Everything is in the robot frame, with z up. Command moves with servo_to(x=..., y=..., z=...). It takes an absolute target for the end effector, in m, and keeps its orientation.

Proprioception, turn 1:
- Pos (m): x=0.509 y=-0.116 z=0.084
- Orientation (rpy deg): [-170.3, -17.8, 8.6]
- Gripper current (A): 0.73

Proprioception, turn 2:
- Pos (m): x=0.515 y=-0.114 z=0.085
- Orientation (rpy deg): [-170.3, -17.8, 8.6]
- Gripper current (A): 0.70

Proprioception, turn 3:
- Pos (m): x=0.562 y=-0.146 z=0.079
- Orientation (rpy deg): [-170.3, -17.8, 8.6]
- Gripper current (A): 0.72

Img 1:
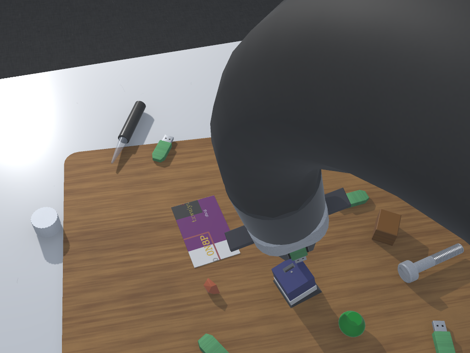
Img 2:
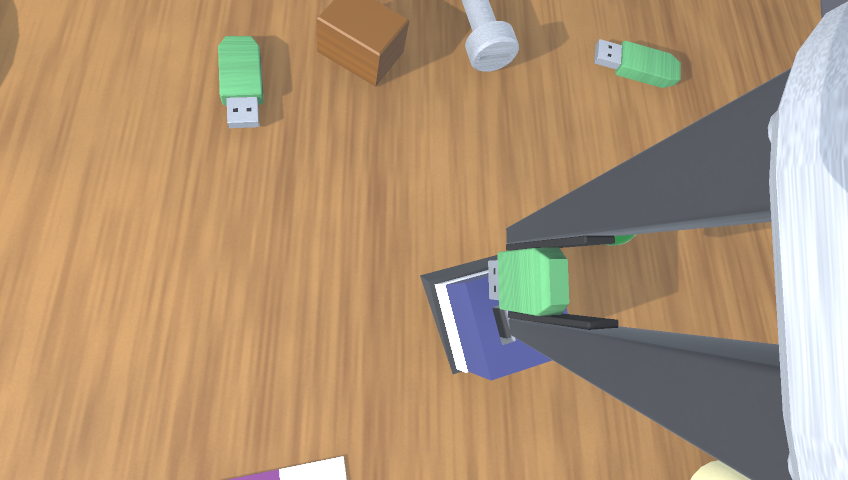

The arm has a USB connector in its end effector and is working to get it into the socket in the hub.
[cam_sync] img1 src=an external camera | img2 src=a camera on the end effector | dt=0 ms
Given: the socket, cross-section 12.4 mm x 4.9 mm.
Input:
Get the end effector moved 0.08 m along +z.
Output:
servo_to(x=0.562, y=-0.146, z=0.159)
